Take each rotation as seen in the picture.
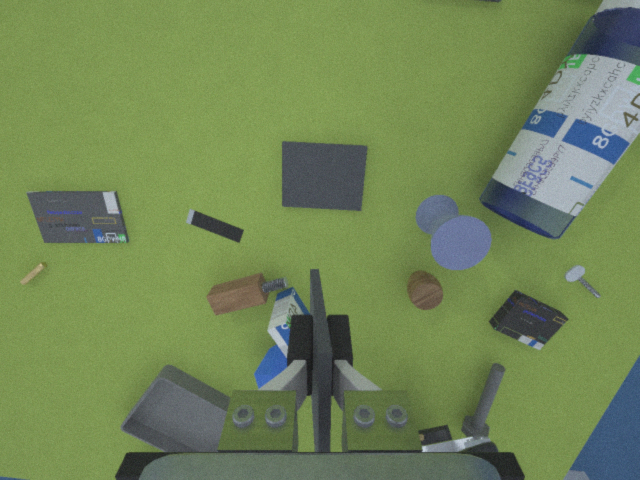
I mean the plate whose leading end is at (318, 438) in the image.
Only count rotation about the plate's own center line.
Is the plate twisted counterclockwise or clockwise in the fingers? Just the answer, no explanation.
Counterclockwise
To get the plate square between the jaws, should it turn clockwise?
Yes
